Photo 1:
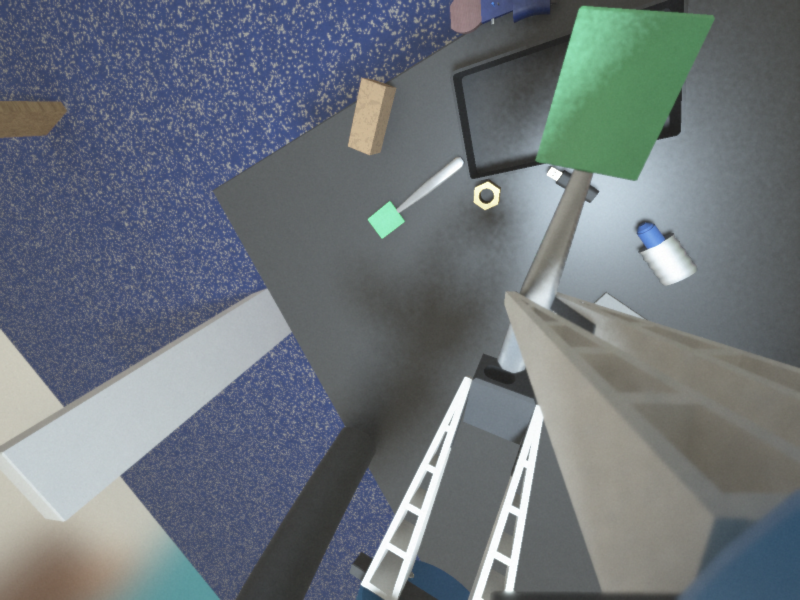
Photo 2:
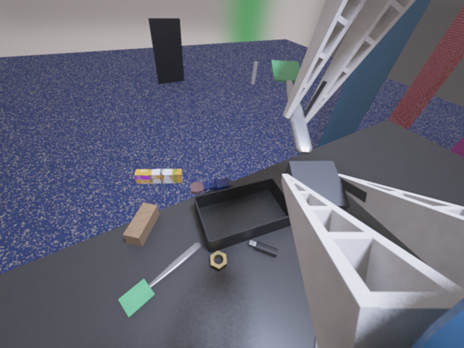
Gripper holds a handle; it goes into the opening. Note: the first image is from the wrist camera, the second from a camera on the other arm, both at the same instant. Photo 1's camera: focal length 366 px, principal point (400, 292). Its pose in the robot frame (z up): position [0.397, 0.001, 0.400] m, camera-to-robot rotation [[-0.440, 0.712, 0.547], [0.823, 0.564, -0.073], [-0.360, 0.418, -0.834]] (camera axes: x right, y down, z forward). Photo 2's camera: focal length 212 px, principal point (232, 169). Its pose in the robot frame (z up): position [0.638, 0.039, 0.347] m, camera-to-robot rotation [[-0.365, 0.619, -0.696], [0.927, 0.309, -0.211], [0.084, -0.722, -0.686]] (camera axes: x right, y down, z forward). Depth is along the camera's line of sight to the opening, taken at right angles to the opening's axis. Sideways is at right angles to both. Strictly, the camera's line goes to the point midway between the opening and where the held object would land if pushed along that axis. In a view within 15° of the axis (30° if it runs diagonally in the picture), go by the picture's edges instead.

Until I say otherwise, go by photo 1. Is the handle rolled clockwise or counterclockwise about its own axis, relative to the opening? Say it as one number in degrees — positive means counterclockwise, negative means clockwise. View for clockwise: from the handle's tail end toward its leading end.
1

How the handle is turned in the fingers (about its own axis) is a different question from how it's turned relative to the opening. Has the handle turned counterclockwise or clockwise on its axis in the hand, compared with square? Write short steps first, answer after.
Across its leading end, its midline runs from (501, 365) to (517, 371)
Square in the fingers, that would run from (501, 367) to (517, 368)
So it's rolled about 25° clockwise
=> clockwise

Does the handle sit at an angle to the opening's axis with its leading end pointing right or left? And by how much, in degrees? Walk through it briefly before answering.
Leading end at (509, 368)
50 mm back along its center line: (539, 287)
If it were straight, that would be at (534, 284)
The difference has a component of 6.3 px right
At about 2.67 px/mm, that's 6.3 / 2.67 = 2.4 mm
Its tail end leans asin(2.4 / 50) = 3° that way, so its leading end points left
=> 3 degrees left

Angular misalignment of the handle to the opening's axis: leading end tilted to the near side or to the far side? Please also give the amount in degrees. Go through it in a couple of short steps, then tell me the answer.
If it were straight, the handle would be seen about 44° from end-on
It's seen about 43° from end-on
Its tail end leans 44 - 43 = 1° to the near side, so its leading end points to the far side
=> 1 degree to the far side

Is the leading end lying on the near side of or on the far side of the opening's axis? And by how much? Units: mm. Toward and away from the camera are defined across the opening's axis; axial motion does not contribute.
3.8 mm to the near side

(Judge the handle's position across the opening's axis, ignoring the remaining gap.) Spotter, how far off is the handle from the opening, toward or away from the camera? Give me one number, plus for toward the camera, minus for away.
+3.8 mm

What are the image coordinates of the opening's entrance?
(499, 374)

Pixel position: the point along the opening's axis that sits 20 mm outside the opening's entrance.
(507, 347)

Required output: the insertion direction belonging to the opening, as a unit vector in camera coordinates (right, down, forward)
[-0.02, 0.80, 0.60]

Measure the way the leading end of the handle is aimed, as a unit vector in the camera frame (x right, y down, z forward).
[-0.05, 0.77, 0.63]

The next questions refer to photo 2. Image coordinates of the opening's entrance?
(301, 167)

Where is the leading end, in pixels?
(304, 153)

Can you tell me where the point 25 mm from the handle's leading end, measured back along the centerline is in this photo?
(299, 130)

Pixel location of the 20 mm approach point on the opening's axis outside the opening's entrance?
(296, 147)

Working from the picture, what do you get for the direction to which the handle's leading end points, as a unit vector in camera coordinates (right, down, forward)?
[-0.03, 0.81, -0.59]

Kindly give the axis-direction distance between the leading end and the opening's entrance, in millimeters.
10.6

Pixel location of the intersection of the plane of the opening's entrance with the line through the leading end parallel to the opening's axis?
(307, 164)

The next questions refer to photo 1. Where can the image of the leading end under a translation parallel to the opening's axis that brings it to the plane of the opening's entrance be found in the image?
(504, 382)

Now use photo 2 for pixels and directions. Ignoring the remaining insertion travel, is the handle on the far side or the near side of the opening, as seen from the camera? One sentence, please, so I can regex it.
It is on the near side.
